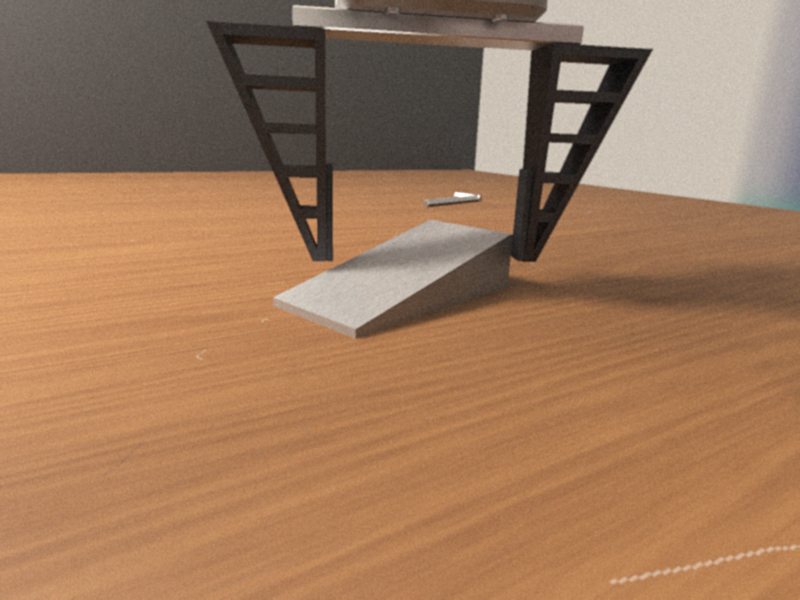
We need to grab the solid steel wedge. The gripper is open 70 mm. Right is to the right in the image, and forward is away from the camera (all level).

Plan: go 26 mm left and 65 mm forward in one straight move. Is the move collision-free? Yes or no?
No
